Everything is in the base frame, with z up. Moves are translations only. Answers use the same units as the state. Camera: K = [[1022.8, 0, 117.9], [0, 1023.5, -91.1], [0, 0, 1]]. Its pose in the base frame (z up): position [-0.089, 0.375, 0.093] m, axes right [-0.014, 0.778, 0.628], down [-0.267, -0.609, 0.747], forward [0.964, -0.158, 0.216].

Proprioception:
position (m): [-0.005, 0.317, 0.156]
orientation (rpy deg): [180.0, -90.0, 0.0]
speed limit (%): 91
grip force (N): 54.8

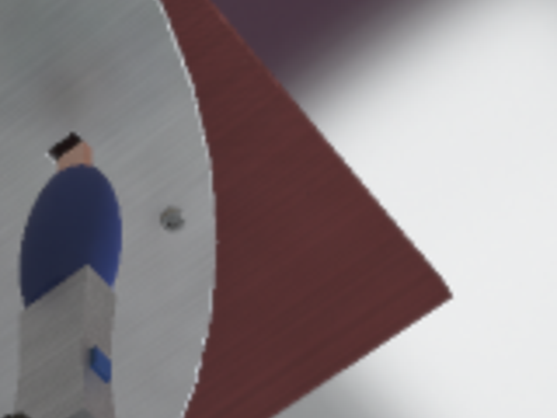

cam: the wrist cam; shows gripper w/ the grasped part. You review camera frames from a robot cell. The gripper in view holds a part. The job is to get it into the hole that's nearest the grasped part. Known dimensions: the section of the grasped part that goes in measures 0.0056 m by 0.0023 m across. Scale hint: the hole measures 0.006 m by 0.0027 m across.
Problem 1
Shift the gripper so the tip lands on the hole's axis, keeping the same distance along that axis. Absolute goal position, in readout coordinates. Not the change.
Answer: [-0.005, 0.314, 0.157]
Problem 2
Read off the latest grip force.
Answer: 54.8 N
